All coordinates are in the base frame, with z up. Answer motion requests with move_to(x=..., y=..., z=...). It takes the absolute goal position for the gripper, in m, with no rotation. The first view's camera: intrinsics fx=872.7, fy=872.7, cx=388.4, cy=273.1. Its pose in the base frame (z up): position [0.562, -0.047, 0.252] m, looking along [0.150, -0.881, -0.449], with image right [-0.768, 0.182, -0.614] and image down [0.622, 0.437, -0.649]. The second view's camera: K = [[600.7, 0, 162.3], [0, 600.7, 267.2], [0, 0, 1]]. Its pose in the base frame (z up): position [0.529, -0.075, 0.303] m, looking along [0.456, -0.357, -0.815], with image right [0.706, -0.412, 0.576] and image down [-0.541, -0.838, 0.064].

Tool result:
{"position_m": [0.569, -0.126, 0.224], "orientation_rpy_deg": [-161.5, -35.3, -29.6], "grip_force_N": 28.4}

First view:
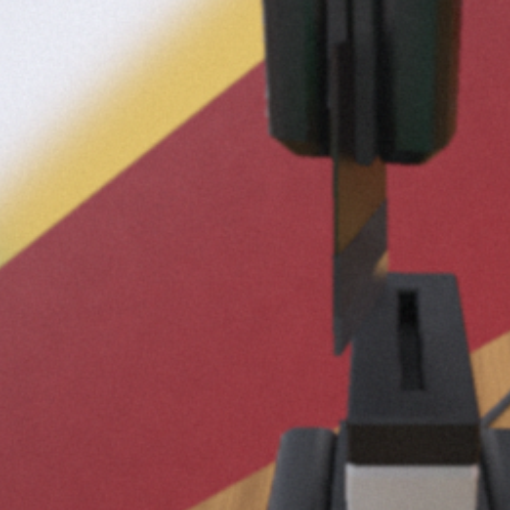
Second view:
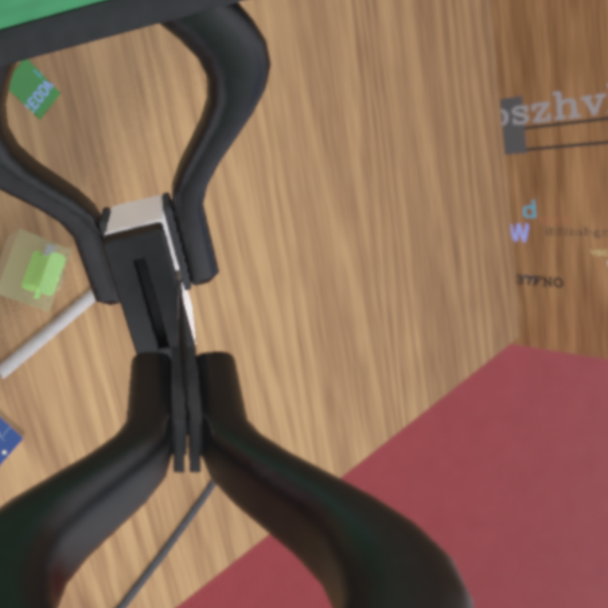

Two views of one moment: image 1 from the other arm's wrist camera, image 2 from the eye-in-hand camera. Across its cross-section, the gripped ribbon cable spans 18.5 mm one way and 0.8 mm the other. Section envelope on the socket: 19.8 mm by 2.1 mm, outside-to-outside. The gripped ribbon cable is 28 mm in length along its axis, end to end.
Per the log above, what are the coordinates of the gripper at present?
[0.569, -0.126, 0.224]
